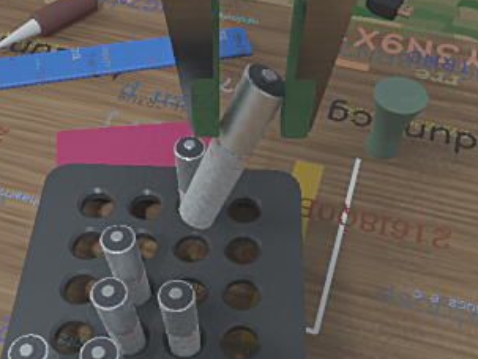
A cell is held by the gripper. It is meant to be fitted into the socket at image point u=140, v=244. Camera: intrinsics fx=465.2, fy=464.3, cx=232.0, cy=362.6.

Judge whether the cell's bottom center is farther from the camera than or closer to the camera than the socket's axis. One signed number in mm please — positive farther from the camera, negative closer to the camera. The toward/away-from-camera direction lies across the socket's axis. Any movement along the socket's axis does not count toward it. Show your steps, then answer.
Bottom at x=195, y=215, socket at x=140, y=244
Gap along the axis ≈ 32.1 mm
Pushed straight in, it lands at x=201, y=276
Its miss has a component of 41.3 px closer to the camera
Scale that way ≈ 2.28 px/mm
Offset = 41.3 / 2.28 = 18.1 mm
So: -18.1
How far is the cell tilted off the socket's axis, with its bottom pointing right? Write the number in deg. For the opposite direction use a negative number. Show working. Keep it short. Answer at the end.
Bottom at x=195, y=215
30 mm back along its center line: x=239, y=132
If it were straight, that would be at x=188, y=127
The difference has a component of 51.6 px right
At about 4.15 px/mm, that's 51.6 / 4.15 = 12.4 mm
Its top leans asin(12.4 / 30) = 24° that way, so its bottom points left
So: -24
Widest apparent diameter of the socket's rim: 34 px
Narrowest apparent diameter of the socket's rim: 27 px
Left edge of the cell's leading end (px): x=179, y=212
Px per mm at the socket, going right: 2.7
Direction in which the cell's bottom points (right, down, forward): [-0.42, 0.42, 0.80]
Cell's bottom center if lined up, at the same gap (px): x=122, y=178
